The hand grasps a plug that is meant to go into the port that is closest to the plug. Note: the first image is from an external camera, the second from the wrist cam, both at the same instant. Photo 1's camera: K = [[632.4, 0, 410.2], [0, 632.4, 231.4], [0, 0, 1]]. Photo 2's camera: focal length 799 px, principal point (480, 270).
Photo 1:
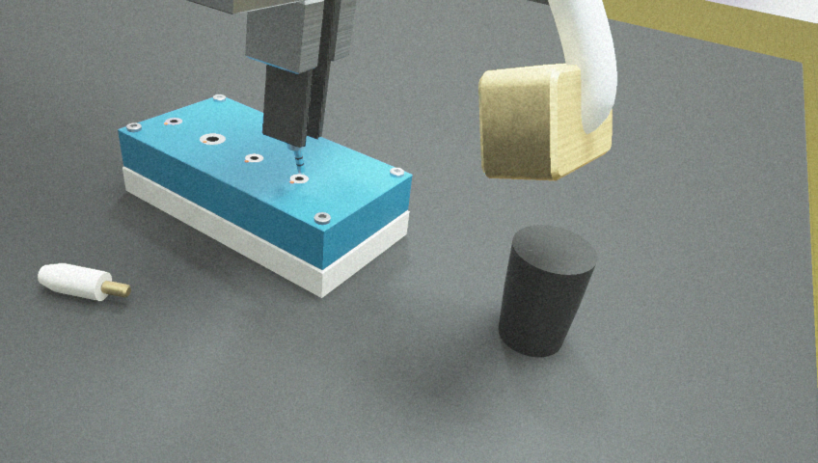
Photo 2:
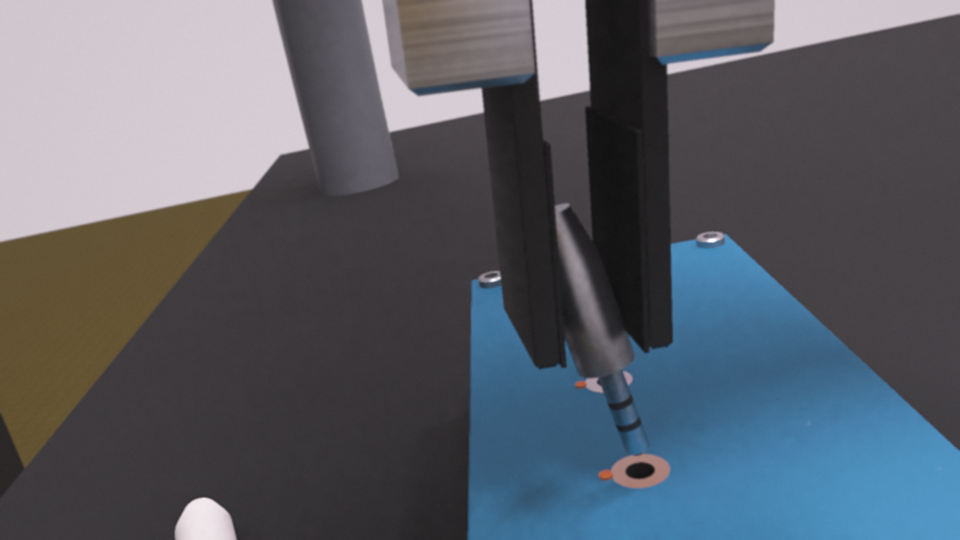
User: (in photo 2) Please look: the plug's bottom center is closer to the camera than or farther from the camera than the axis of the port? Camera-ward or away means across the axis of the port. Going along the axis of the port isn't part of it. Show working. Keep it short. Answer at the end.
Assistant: Photo 2: bottom at (638, 451), port at (640, 470)
Photo 1: bottom at (301, 171), port at (299, 178)
Let g be the gap along the axis, d the offset away from photo 2's camera, and s the offset to the right in photo 2
s ≈ 0.2 mm
In photo 2 it looks 2.7 mm out along the axis: 0.83 g + 0.56 d = 2.7
In photo 1 it looks 1.1 mm across the axis (right is positive): -0.67 d + 0.74 s = 1.1
Solving: g = 4.2 mm, d = -1.4 mm
Answer: closer
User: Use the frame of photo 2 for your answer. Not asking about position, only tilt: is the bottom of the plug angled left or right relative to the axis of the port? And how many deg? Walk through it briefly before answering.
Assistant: Bottom at (638, 451)
30 mm back along its center line: (566, 256)
If it were straight, that would be at (609, 249)
The difference has a component of 43.5 px left
At about 7.78 px/mm, that's 43.5 / 7.78 = 5.6 mm
Its top leans asin(5.6 / 30) = 11° that way, so its bottom points right
Answer: 11° right
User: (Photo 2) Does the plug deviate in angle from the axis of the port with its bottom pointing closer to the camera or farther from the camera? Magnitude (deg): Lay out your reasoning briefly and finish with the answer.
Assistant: If it were straight, the plug would be seen about 58° from end-on
It's seen about 61° from end-on
Its top leans 61 - 58 = 3° farther from the camera, so its bottom points closer to the camera
Answer: 3° closer
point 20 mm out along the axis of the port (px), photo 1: (299, 139)
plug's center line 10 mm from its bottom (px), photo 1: (298, 153)
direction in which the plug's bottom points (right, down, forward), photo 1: [0.06, 0.76, 0.64]
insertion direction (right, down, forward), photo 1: [-0.11, 0.83, 0.55]
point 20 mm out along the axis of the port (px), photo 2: (621, 344)
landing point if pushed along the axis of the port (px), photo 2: (642, 476)
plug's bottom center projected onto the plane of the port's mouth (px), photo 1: (301, 179)
